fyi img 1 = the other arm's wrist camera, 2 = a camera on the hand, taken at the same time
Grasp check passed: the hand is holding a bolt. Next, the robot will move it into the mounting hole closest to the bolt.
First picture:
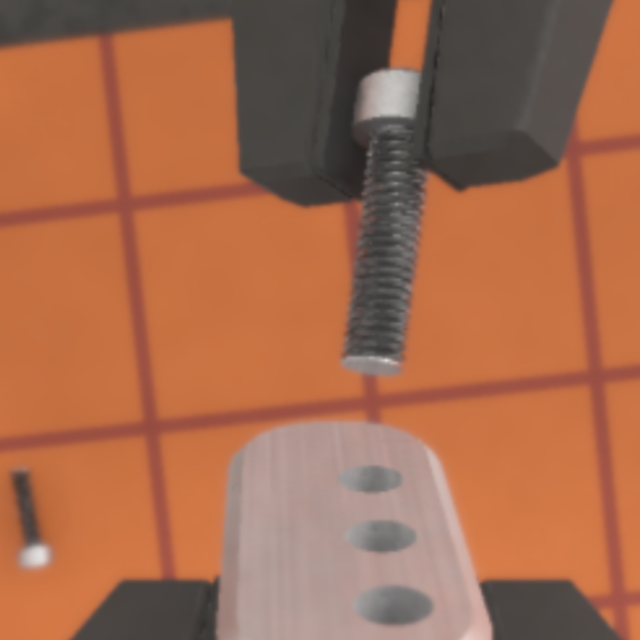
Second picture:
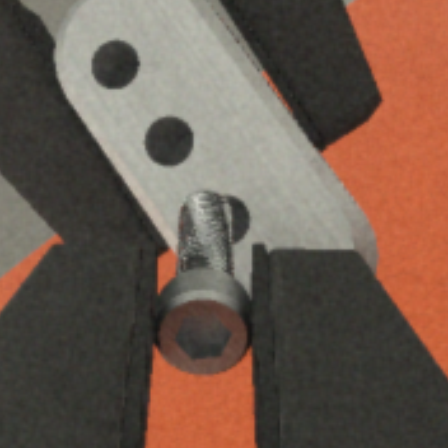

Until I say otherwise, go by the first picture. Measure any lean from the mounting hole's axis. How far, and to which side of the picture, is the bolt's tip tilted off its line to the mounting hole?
7° to the left
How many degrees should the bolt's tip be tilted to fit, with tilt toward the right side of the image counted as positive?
7°
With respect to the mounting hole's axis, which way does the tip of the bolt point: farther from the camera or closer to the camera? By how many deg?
Closer, 32°
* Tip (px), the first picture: x=371, y=368
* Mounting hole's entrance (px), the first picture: x=370, y=478
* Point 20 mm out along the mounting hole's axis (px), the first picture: x=373, y=222
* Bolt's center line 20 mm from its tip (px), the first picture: x=405, y=112
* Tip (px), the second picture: x=205, y=212
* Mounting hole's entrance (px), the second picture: x=224, y=220
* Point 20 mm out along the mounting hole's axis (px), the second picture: x=178, y=201
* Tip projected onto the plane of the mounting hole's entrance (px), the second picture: x=224, y=220
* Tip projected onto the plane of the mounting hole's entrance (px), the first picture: x=370, y=478
